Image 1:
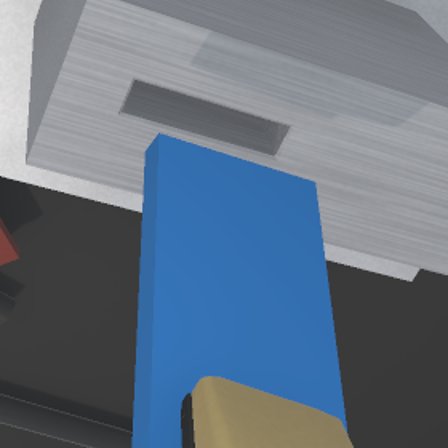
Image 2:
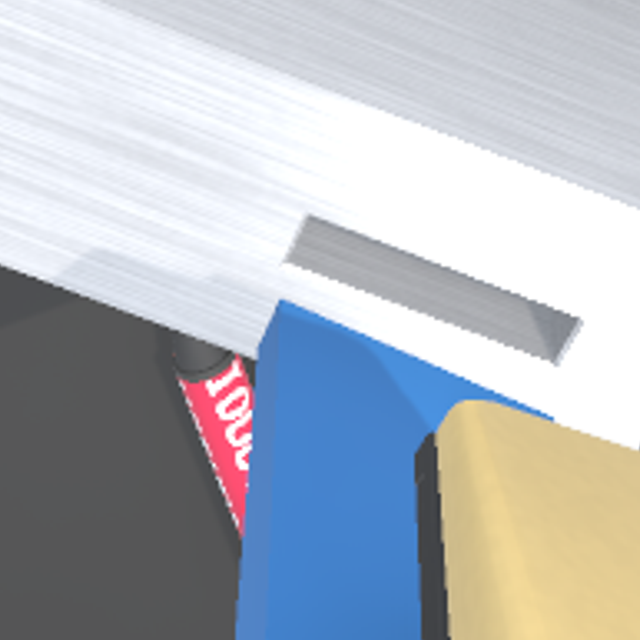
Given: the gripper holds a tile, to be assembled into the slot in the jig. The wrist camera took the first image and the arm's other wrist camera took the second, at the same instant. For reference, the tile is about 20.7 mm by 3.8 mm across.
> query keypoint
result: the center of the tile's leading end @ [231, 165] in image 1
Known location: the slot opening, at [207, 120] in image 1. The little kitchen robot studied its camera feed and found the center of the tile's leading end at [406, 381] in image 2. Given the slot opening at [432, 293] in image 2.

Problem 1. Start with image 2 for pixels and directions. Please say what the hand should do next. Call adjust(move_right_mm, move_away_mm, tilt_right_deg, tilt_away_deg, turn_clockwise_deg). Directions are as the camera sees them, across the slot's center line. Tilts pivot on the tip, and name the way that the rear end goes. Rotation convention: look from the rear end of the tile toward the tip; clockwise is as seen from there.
adjust(1.3, 0.4, -6, 20, -3)
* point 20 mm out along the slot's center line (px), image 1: [238, 214]
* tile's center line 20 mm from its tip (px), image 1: [238, 324]
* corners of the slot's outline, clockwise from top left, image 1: [135, 80], [291, 127], [275, 157], [121, 113]
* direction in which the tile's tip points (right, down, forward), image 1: [0.02, -0.75, 0.67]
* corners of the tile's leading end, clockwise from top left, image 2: [280, 296], [553, 415], [530, 464], [257, 346]
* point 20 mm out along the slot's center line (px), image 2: [415, 502]
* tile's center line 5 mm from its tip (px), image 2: [411, 411]
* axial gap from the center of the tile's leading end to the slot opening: 9.9 mm
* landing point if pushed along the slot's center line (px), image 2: [415, 287]
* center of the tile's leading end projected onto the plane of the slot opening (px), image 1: [217, 123]
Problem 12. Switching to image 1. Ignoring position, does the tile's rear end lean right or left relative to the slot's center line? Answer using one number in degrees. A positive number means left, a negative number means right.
13
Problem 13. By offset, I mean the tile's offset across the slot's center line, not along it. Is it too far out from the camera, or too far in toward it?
Too far out from the camera, 0.9 mm.
